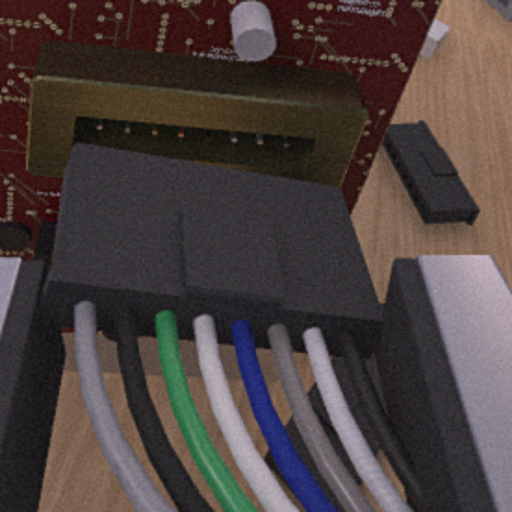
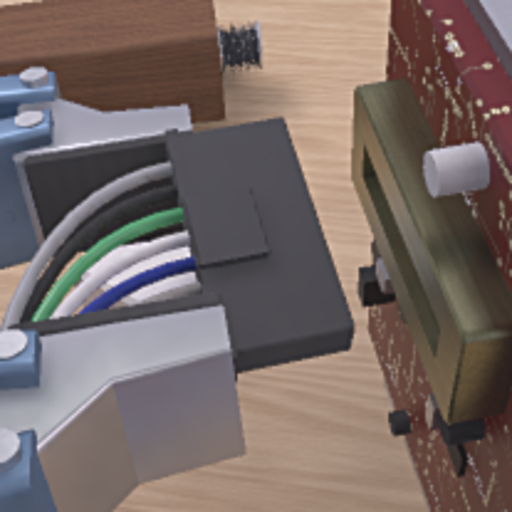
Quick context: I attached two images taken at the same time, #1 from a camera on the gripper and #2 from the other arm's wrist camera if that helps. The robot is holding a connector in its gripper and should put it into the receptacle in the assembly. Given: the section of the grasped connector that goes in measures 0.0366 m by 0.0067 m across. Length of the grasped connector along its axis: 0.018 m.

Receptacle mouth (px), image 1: [194, 144]
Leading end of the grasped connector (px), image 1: [206, 181]
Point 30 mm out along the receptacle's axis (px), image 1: [201, 361]
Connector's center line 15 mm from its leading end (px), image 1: [219, 297]
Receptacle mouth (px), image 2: [397, 244]
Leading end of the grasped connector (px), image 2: [315, 226]
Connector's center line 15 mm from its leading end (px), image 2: [211, 247]
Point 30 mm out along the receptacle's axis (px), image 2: [195, 280]
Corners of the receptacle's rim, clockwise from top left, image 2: [363, 142], [440, 328], [435, 360], [362, 175]
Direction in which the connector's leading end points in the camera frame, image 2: [0.98, -0.19, 0.11]
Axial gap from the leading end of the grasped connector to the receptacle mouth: 12 mm
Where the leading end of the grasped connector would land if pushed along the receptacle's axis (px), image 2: [400, 211]
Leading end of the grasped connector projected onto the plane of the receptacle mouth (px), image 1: [203, 111]
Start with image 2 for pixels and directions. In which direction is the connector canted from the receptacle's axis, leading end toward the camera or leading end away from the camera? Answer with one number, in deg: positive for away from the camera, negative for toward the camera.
3
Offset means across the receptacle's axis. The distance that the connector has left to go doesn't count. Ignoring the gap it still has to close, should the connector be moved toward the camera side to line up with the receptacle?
No
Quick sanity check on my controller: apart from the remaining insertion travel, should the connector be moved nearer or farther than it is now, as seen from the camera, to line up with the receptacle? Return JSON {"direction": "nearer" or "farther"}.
{"direction": "farther"}
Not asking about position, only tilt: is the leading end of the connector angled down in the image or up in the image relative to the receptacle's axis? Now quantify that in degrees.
Up, 1°
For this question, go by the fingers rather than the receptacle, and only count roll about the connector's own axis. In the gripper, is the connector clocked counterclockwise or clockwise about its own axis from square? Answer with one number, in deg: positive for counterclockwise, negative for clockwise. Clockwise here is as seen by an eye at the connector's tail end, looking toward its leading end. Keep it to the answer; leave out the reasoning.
-20
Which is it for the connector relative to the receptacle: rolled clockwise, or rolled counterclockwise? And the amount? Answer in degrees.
Clockwise, 9°
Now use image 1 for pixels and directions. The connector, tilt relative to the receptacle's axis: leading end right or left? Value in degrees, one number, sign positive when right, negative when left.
-3
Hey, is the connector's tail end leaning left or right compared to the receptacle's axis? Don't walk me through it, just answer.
Right
